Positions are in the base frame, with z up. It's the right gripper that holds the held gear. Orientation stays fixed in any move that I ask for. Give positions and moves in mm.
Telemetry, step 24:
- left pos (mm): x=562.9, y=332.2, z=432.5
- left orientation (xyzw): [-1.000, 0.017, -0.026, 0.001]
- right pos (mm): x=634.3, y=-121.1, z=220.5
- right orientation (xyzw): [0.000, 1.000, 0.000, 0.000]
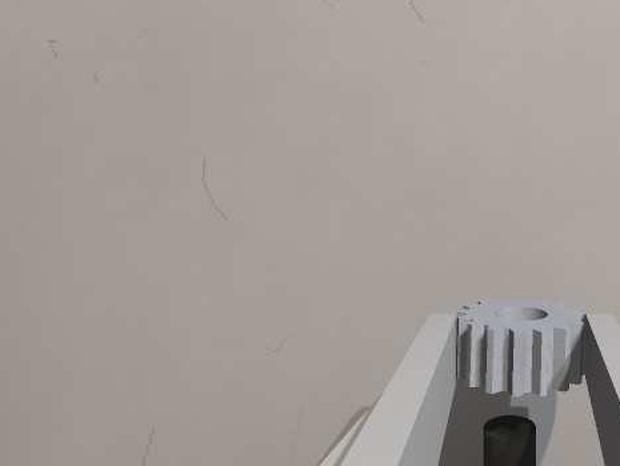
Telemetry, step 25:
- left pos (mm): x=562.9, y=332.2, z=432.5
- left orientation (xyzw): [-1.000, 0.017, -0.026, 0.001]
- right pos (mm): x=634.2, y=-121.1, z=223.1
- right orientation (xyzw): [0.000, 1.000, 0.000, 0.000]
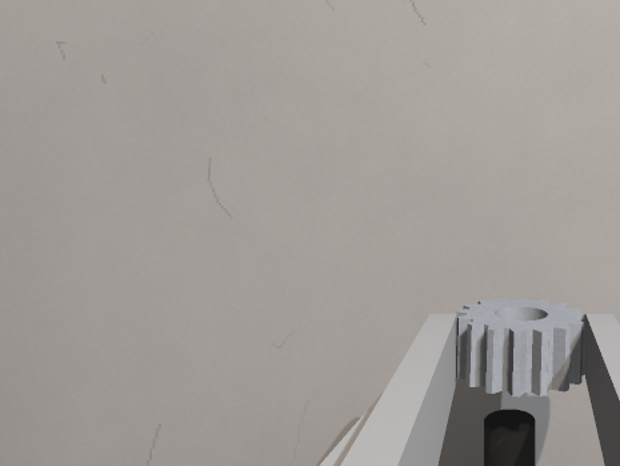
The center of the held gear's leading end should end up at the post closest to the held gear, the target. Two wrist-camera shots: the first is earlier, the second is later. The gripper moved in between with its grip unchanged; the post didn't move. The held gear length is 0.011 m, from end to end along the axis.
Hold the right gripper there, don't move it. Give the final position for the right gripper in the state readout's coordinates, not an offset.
x=634.2, y=-121.1, z=223.1
